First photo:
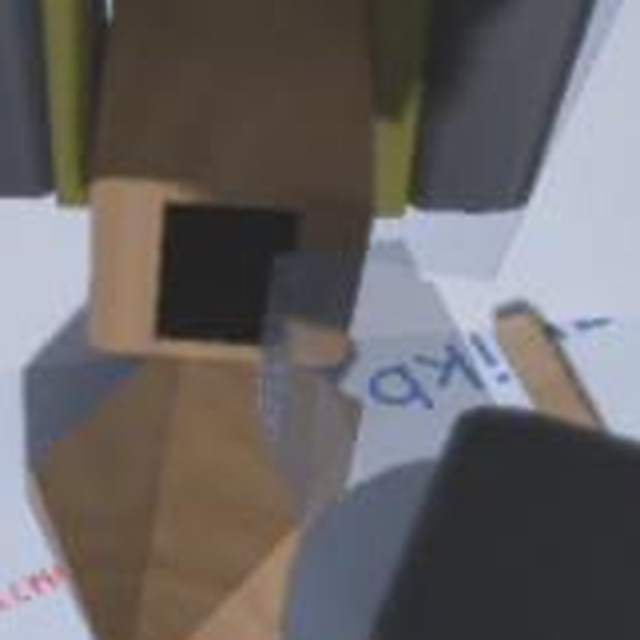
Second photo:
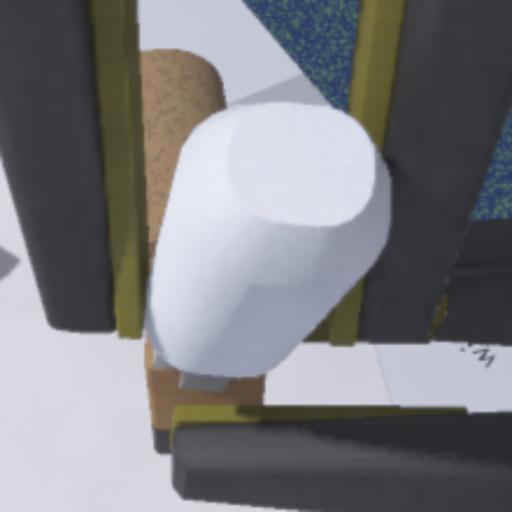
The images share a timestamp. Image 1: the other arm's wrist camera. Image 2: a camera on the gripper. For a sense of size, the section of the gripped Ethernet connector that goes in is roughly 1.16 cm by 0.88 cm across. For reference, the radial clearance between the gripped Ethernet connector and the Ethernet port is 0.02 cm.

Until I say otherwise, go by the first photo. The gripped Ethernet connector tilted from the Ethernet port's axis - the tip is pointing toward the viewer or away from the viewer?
away

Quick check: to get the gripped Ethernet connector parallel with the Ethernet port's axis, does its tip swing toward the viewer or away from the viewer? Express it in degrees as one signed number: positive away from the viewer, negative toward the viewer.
-6.9

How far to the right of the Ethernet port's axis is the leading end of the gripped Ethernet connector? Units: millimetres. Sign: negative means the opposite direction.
5.1

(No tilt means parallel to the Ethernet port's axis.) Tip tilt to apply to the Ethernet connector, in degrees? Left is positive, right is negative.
-18.0°
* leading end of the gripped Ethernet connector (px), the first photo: [322, 325]
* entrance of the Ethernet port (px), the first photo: [224, 278]
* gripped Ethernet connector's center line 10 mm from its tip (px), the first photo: [388, 475]
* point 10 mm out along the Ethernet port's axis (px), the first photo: [216, 442]
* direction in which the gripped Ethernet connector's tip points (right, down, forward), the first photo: [-0.23, -0.68, 0.70]
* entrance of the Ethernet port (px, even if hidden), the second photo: [206, 319]
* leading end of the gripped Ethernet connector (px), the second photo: [203, 344]
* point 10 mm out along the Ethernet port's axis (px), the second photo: [205, 271]
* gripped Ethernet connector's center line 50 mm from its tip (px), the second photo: [288, 186]
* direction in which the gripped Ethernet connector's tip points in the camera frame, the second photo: [-0.10, 0.19, 0.98]
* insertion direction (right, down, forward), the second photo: [0.03, 0.48, 0.87]
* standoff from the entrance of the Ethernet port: 2.4 mm
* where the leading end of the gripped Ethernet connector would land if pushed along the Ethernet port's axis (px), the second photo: [203, 355]
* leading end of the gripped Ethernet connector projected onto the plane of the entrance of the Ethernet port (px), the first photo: [322, 287]
